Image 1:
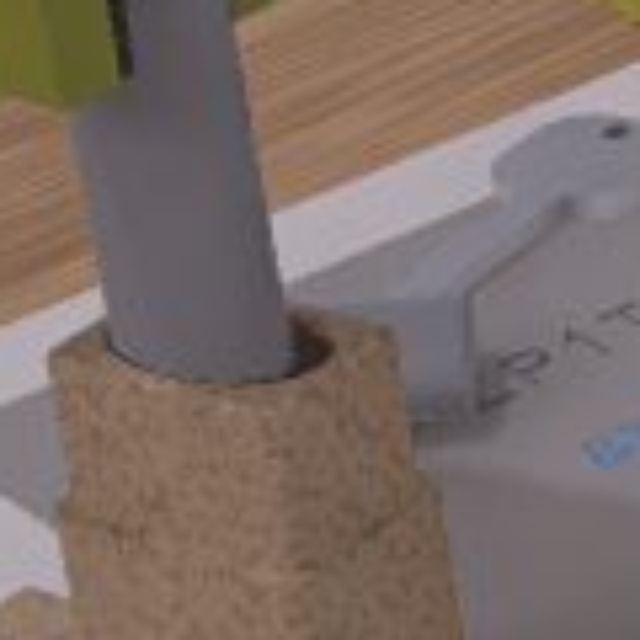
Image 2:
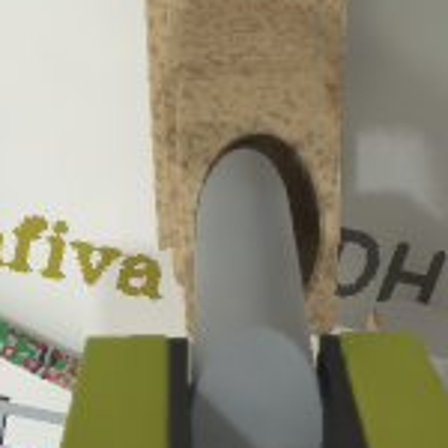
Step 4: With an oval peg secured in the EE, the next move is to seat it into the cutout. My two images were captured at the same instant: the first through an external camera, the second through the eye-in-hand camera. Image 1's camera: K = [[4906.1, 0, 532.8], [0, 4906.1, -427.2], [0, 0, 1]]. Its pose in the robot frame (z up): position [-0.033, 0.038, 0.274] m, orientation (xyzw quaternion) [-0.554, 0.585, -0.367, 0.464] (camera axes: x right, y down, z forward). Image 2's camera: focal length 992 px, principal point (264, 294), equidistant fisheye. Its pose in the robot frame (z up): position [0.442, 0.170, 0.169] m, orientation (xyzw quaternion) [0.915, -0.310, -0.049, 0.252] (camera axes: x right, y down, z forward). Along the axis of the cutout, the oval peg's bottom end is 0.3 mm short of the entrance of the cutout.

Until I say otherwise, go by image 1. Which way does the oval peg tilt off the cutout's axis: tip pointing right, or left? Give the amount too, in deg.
Right, 1°

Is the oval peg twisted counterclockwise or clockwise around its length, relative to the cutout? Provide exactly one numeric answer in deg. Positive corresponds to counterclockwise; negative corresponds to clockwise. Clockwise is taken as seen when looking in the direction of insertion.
-2

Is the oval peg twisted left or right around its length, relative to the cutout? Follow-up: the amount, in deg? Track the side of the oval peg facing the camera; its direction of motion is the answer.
Left, 2°

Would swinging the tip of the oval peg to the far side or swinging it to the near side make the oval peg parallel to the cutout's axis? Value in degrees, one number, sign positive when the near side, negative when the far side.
1

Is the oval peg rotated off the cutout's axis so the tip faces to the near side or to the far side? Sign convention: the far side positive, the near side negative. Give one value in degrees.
1

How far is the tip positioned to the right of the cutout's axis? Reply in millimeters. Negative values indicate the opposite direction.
-1.7

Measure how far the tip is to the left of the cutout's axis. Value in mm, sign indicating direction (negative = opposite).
1.7

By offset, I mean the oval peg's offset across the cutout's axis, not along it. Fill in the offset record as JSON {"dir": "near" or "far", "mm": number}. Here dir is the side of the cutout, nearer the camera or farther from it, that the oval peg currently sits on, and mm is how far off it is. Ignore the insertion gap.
{"dir": "near", "mm": 1.4}

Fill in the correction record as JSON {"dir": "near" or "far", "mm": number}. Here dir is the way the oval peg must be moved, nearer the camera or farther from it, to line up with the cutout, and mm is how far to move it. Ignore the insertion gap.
{"dir": "far", "mm": 1.4}
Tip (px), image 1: (202, 347)
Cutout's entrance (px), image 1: (218, 340)
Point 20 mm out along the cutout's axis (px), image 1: (187, 161)
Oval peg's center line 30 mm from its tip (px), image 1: (150, 78)
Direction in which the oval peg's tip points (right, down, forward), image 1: [0.15, 0.94, 0.32]
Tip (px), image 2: (243, 234)
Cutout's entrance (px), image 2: (260, 234)
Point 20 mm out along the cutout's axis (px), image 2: (271, 314)
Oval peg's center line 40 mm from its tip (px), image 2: (255, 426)
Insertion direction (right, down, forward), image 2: [-0.07, -0.49, 0.87]
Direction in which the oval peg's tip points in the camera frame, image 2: [-0.05, -0.49, 0.87]
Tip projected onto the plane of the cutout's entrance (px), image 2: (243, 233)
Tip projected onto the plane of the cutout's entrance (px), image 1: (202, 349)

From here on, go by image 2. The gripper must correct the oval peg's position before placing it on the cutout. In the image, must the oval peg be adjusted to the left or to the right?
To the right
